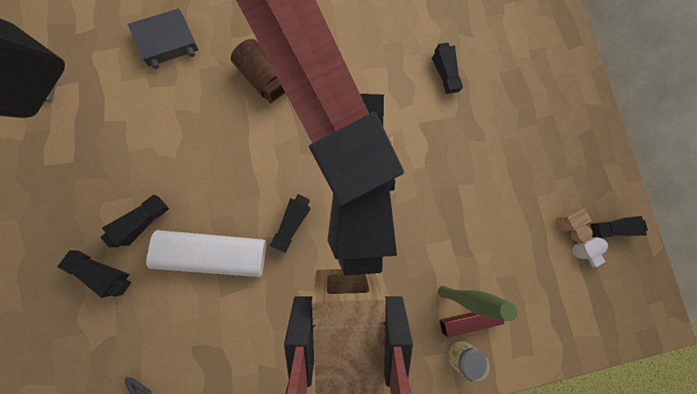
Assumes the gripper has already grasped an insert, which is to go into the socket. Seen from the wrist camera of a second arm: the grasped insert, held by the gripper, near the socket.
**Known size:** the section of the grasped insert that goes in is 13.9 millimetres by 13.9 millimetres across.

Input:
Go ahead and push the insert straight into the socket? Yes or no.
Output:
No. Tilt the insert's back end 3° toward the camera, pivoting on its tip. Roll it 8° clockwise, as seen from its back end. Move the insert 4.4 mm left. Then slide it straight in.
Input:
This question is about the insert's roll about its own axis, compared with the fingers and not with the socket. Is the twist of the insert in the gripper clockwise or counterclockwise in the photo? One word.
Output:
counterclockwise
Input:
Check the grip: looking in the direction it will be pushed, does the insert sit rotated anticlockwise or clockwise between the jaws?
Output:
It sits rotated anticlockwise between the jaws.
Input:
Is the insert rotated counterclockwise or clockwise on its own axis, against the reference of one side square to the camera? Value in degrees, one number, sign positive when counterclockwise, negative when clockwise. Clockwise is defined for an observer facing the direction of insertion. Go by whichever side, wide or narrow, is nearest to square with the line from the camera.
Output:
+13
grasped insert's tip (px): (359, 267)
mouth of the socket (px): (347, 283)
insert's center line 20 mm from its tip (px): (359, 214)
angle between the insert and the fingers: 27°
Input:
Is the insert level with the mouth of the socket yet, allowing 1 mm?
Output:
no
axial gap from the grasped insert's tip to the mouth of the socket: 6.3 mm
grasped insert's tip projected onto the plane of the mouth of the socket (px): (359, 283)
